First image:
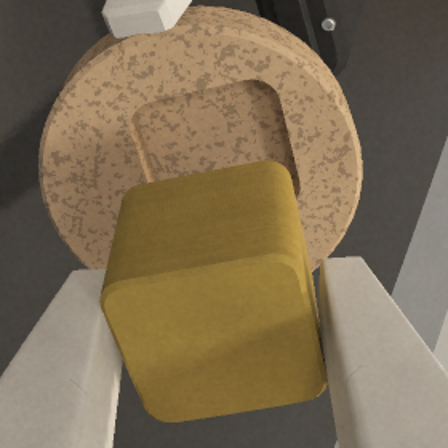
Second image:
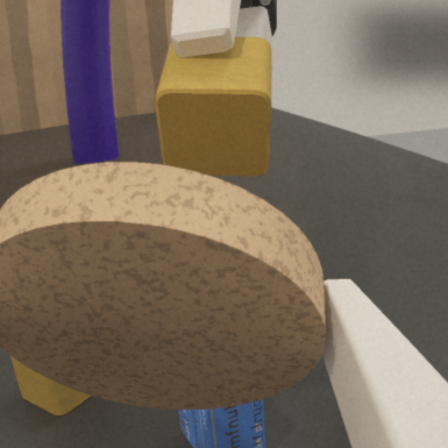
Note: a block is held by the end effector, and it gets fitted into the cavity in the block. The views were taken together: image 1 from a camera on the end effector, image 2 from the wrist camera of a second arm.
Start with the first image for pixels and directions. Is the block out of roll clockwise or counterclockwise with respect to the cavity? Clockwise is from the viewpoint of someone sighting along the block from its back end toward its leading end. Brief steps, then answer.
Across its leading end, its midline runs from (144,255) to (297,227)
Matched to the cavity, that would run from (145,257) to (297,225)
So it's rolled about 2° clockwise
Final answer: Clockwise
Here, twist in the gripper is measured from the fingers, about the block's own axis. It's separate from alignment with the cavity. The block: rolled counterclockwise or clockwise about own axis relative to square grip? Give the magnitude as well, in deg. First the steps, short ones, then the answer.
Across its leading end, its midline runs from (144,255) to (297,227)
Square in the fingers, that would run from (141,245) to (298,238)
So it's rolled about 10° counterclockwise
Final answer: Counterclockwise, 10°
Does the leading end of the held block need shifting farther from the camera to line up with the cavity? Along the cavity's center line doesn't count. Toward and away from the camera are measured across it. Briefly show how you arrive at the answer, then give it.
The first image: leading end at (219,241), cavity at (216,158)
The second image: leading end at (214,136), cavity at (176,268)
Let g be the gap along the axis, d the offset away from the first image's camera, and s the offset to the right in the first image
s ≈ 1.0 mm
In the first image it looks 15.6 mm out along the axis: 0.47 g + 0.88 d - 0.01 s = 15.6
In the second image it looks 37.8 mm out along the axis: 0.81 g - 0.24 d + 0.53 s = 37.8
Solving: g = 44.3 mm, d = -5.9 mm
Final answer: Yes
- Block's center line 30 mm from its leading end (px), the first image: (217,349)
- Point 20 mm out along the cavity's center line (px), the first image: (215,201)
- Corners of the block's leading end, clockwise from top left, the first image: (121,190), (282,158), (311,288), (165,314)
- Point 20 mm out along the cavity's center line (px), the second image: (185,205)
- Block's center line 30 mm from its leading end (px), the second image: (221,77)
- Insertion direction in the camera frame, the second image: [-0.07, 0.76, -0.65]
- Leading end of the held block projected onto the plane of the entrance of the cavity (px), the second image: (198,263)
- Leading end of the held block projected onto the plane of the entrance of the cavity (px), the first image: (221,136)
